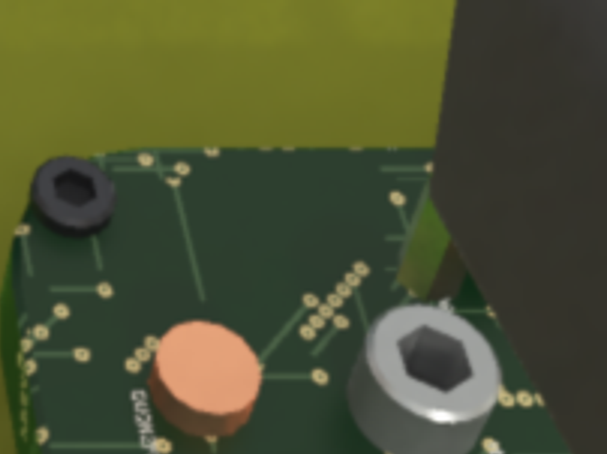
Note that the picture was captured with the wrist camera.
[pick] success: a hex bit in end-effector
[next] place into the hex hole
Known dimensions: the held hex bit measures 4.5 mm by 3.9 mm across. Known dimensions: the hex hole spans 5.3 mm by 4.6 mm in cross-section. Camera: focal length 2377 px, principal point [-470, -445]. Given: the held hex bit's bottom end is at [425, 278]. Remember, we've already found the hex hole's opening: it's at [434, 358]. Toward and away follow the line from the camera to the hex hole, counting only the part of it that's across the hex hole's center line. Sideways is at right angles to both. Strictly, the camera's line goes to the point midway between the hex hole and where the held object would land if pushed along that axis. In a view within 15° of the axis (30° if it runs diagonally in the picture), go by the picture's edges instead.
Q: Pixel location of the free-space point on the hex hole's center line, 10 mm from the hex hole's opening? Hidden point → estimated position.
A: [471, 276]

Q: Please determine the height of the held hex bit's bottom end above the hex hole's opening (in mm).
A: 10

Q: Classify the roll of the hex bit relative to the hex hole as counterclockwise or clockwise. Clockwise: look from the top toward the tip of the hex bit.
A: Clockwise

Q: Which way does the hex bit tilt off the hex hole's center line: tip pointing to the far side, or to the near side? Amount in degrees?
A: 4° to the near side

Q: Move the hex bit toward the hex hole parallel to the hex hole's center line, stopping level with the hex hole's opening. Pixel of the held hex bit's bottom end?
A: [392, 356]
